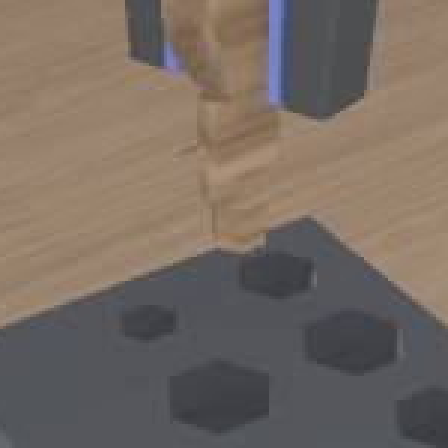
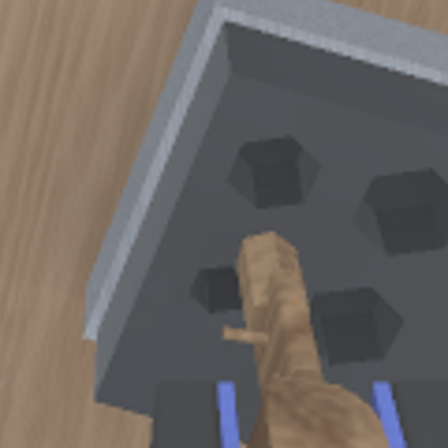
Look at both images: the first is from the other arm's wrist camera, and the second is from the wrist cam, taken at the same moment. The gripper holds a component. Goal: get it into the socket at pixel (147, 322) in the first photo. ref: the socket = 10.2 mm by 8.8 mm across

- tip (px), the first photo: [238, 238]
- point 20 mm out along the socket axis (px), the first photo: [139, 212]
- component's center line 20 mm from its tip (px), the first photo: [239, 127]
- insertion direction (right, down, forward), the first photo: [0.01, 0.75, 0.66]
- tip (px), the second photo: [265, 253]
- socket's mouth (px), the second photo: [220, 289]
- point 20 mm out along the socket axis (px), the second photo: [228, 390]
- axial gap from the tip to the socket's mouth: 9.7 mm
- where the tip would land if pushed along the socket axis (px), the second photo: [259, 210]
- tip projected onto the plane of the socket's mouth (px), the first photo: [240, 289]

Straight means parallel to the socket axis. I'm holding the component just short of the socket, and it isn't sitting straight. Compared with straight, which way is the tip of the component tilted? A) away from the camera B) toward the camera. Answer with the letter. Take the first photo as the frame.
A

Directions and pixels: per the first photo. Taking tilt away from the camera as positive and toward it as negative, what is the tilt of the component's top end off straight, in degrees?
-2.3°

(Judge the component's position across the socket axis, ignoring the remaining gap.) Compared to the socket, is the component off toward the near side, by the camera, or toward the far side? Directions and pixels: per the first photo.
Toward the far side, 7.7 mm.

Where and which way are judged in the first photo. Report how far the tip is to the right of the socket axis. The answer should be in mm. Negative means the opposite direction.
14.8

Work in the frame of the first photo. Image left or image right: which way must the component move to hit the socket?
Image left

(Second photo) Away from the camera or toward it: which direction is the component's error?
Toward the camera.

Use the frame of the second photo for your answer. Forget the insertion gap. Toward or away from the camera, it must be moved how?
Away from the camera
